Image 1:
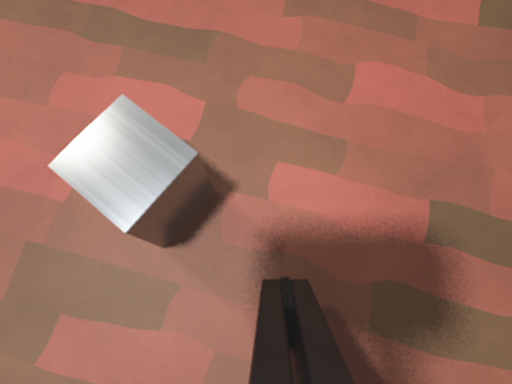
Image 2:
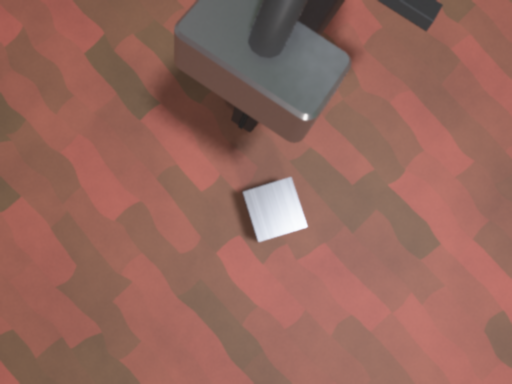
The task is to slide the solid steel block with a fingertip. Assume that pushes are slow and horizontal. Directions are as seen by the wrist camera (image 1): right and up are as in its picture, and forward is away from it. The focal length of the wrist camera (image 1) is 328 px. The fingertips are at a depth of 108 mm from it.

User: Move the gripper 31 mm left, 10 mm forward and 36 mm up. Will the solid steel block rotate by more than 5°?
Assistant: Yes.

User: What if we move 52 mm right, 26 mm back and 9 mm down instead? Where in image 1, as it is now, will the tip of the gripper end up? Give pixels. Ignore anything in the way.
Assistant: (501, 364)

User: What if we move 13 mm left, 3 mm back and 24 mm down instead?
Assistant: (243, 373)
